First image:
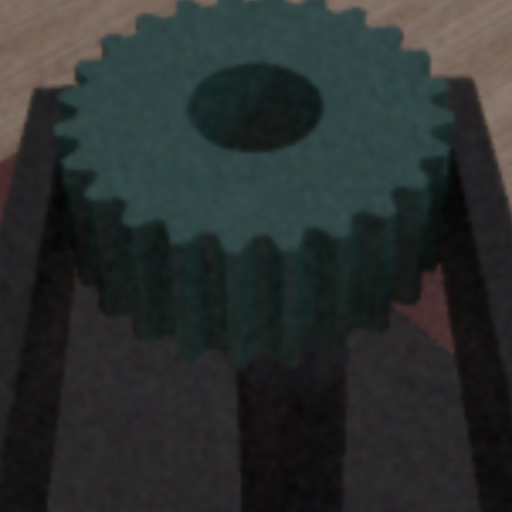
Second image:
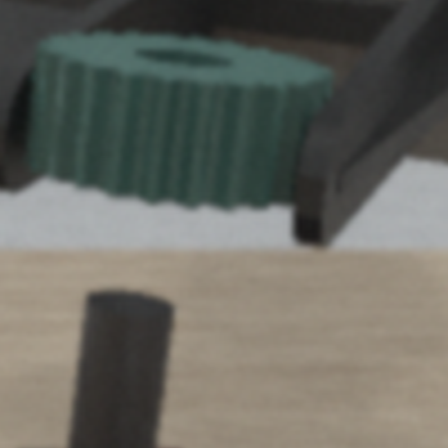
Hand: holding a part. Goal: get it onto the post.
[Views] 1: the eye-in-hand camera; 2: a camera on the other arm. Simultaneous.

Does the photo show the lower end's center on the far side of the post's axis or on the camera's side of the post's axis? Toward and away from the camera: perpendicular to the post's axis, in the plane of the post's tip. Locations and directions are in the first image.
far side

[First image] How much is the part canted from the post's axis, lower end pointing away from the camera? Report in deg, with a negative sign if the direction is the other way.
0

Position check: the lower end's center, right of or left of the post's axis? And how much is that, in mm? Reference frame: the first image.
3.8 mm left
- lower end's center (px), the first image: [258, 221]
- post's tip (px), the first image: [292, 350]
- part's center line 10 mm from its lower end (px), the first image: [256, 156]
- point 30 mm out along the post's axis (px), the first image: [291, 172]
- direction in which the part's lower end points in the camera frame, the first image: [-0.01, 0.79, 0.61]
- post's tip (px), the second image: [130, 302]
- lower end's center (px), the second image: [168, 175]
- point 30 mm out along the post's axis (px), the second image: [154, 108]
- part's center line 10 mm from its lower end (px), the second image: [177, 108]
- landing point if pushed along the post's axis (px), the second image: [151, 310]
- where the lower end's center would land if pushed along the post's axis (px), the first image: [260, 341]

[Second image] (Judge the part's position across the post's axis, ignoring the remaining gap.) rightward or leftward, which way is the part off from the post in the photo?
rightward

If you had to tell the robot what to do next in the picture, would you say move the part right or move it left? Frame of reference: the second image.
I'd say move it left.
